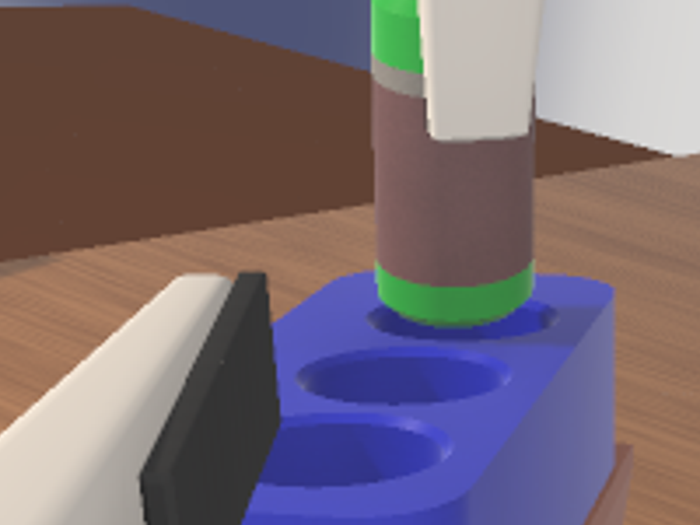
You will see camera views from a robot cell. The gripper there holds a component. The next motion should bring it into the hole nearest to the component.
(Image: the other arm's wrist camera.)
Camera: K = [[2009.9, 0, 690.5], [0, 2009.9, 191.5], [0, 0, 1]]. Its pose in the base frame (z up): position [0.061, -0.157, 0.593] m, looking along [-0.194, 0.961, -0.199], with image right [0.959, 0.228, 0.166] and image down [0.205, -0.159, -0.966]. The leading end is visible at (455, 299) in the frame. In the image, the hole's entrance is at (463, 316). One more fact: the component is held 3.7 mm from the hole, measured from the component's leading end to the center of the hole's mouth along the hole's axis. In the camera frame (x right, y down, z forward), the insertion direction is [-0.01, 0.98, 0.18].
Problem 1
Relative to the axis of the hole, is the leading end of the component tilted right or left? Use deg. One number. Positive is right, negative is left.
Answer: 0
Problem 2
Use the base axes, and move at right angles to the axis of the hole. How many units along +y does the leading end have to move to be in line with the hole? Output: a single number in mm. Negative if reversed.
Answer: 4.5
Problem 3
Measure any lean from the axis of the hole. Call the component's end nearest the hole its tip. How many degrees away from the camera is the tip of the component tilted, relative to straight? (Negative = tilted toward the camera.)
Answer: 12°
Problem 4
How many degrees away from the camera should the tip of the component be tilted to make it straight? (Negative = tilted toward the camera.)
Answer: -12°
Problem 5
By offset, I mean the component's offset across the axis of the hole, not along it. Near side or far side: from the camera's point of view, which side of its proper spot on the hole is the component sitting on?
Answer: Near side
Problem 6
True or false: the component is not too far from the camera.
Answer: True
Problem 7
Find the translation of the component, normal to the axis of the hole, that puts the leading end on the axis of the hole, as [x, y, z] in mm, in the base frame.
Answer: [-0.4, 4.5, 0.0]
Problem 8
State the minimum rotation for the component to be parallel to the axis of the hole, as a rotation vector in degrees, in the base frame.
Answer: [-11, -4, -2]
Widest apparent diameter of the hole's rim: 178 px
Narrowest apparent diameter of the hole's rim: 43 px
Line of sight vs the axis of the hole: 76°
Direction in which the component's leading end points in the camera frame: [-0.04, 0.93, 0.38]
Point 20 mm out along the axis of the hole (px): (462, 185)
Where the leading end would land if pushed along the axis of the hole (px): (455, 323)
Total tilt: 12°
